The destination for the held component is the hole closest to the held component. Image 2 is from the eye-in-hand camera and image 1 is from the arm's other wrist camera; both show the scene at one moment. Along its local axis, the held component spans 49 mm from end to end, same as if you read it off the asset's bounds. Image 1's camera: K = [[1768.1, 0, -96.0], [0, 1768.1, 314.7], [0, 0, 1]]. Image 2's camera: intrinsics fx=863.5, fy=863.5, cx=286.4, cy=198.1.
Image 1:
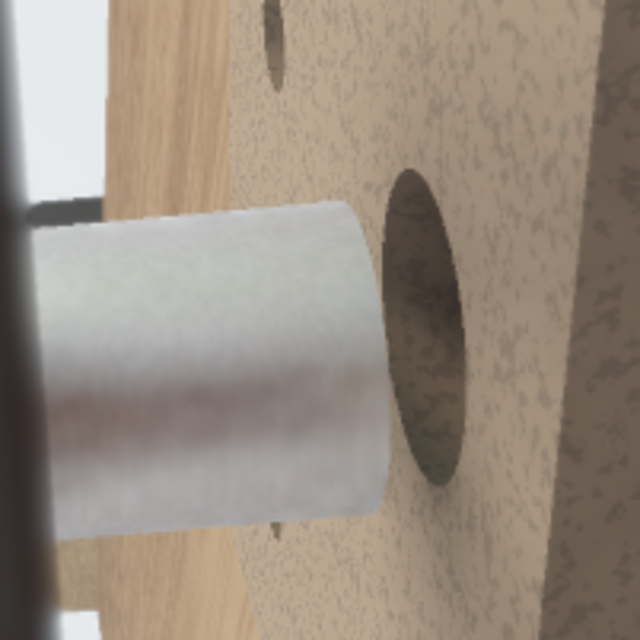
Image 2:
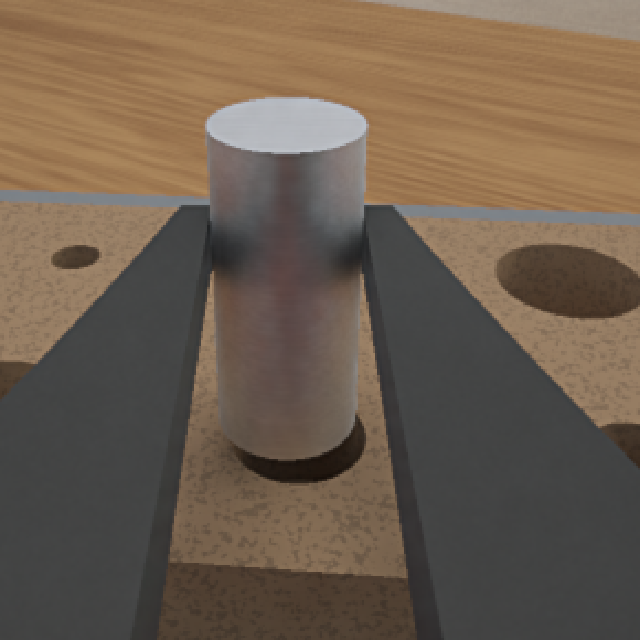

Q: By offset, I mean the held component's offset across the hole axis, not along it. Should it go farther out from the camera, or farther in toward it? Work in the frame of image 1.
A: Farther in toward the camera, 1 mm.
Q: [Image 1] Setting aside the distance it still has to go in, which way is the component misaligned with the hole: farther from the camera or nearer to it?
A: Farther
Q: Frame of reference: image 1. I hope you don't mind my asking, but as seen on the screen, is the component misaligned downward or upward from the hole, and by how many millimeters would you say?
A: Downward, 2 mm
